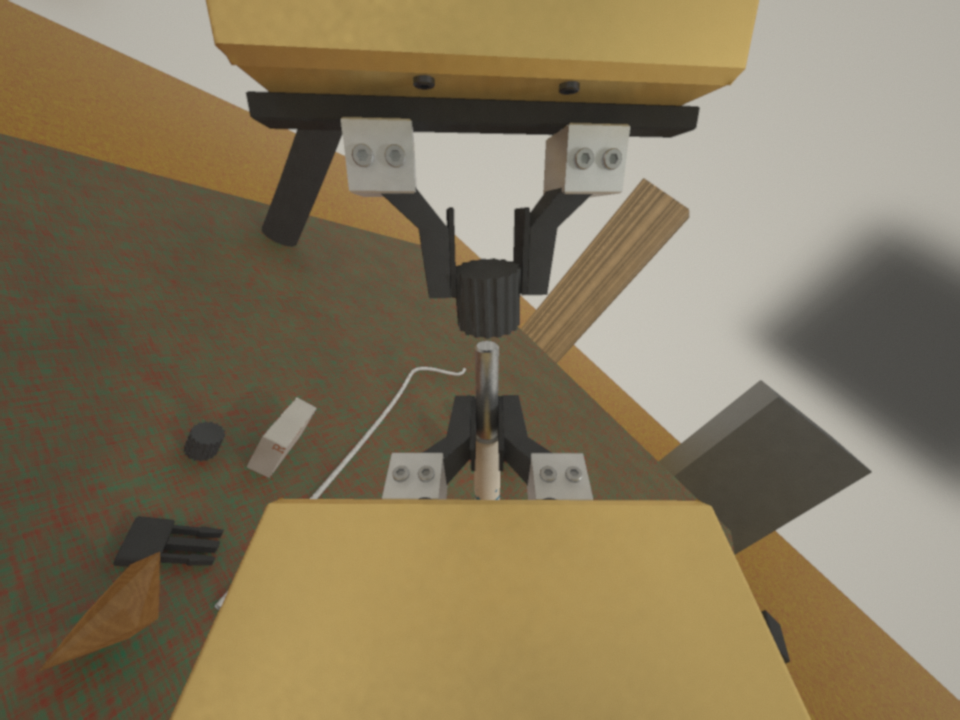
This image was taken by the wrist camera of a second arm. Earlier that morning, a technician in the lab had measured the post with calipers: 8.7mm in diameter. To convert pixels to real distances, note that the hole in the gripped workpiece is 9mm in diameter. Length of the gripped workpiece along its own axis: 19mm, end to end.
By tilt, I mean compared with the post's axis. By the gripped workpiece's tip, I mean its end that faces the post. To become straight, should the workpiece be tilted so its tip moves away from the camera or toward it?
It should be tilted so its tip moves toward the camera.
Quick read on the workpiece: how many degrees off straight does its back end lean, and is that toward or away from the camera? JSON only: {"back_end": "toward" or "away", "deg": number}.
{"back_end": "toward", "deg": 3}
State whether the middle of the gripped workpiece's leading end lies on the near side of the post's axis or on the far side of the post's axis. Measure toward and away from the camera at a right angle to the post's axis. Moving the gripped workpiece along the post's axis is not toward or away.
Near side
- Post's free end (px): (486, 345)
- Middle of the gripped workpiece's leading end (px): (488, 323)
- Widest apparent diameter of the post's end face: 20 px
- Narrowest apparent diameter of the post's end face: 9 px
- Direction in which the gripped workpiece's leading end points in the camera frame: [0.04, 0.85, 0.52]
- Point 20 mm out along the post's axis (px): (486, 292)
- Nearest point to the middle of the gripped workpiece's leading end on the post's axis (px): (486, 318)
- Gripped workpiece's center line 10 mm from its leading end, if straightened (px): (488, 295)
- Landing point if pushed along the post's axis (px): (488, 351)
